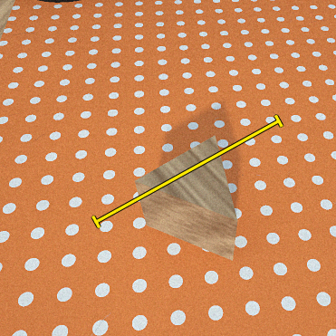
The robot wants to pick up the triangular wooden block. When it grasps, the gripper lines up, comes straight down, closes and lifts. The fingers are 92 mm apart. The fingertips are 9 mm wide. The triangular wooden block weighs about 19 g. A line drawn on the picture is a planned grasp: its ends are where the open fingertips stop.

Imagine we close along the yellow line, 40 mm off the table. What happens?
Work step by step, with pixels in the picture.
Open fingertips: [96, 221] and [278, 121]
Way in: clear.
Between the pads: nothing. They close 3 mm short of it.
Answer: The fingers miss it, and close on air.
